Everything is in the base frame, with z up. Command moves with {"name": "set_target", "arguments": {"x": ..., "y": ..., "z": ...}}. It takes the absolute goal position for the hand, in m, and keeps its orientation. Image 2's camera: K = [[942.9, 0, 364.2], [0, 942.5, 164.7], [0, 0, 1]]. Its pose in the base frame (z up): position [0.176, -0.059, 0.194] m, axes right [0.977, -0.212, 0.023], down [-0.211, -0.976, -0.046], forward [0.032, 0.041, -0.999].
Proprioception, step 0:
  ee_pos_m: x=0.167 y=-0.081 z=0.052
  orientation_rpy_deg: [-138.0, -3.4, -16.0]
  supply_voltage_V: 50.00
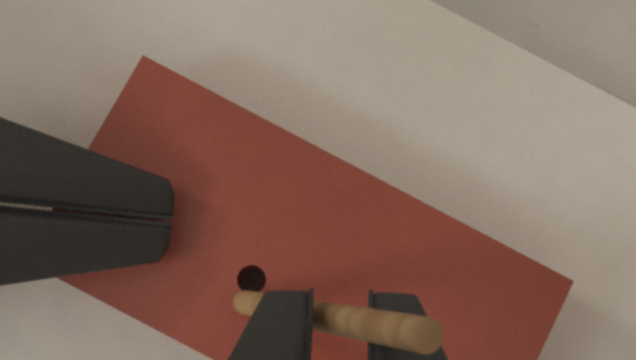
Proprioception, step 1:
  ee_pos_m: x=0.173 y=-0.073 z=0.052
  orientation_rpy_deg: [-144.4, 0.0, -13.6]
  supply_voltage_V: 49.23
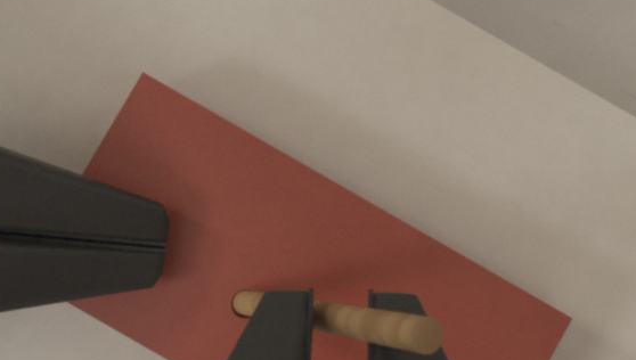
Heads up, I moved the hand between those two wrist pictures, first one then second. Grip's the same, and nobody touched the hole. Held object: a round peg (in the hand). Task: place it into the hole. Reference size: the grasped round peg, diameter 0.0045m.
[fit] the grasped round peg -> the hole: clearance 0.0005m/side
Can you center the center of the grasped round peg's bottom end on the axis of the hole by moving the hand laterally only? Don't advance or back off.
{"name": "set_target", "arguments": {"x": 0.173, "y": -0.074, "z": 0.052}}

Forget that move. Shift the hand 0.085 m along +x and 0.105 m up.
{"name": "set_target", "arguments": {"x": 0.258, "y": -0.073, "z": 0.157}}

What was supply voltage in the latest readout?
49.23 V
